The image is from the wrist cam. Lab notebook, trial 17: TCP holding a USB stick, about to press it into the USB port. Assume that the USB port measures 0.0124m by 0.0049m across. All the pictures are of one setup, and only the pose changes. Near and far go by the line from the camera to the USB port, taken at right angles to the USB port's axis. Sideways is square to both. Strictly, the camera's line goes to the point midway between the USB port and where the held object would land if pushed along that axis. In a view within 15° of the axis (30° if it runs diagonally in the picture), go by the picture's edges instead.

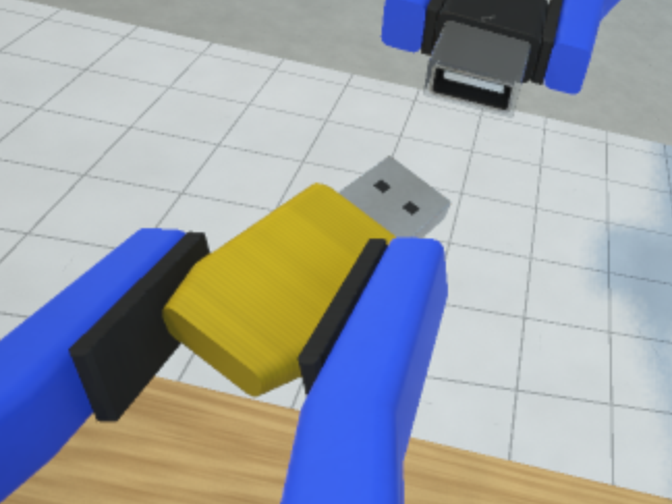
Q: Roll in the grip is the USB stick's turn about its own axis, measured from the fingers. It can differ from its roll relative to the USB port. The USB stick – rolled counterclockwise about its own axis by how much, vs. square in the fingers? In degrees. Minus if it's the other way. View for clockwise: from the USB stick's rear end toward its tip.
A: -26
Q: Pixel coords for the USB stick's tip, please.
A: (417, 186)
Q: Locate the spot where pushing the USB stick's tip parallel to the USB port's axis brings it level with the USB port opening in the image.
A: (439, 127)

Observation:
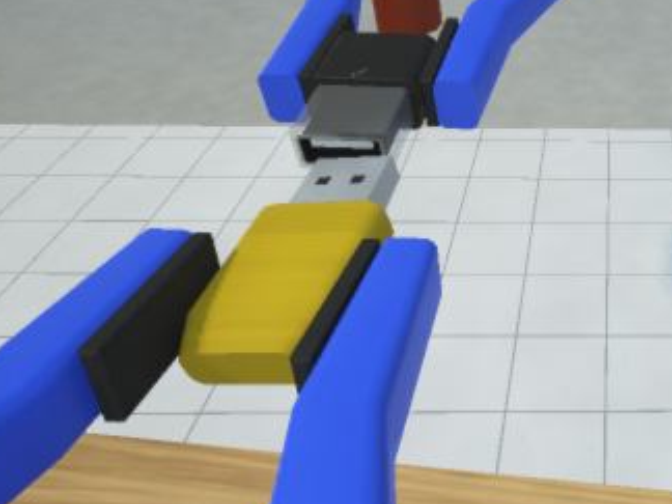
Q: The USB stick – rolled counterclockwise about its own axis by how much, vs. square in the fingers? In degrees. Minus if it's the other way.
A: 8
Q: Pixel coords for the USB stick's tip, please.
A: (359, 168)
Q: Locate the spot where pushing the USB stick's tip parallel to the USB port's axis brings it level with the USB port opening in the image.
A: (366, 154)

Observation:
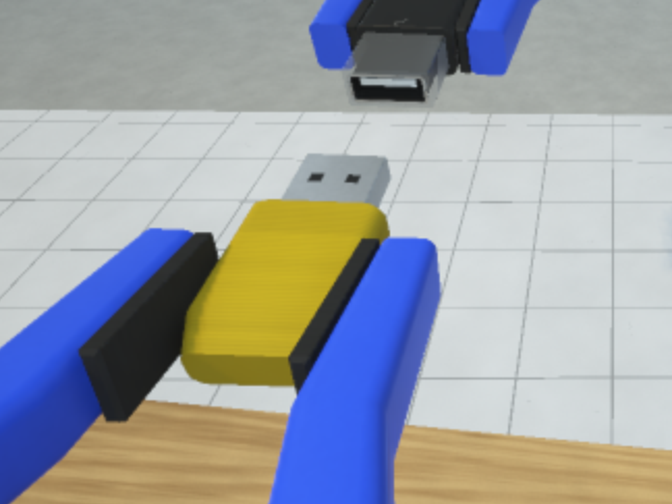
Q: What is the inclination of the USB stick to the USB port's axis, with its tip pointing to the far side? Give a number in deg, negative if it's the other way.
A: 0
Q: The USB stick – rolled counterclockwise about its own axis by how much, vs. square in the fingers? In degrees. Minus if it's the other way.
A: 0
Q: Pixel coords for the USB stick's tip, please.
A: (350, 165)
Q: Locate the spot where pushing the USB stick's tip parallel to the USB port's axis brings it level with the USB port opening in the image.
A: (388, 89)
